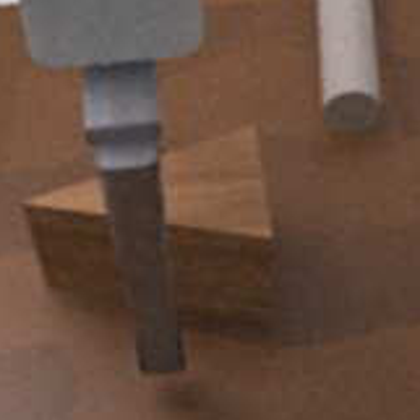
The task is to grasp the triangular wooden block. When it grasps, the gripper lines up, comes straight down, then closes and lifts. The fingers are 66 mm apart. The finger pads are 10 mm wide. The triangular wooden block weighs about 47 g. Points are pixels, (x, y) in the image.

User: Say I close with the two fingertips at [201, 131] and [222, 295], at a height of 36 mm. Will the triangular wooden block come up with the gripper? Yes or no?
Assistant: Yes
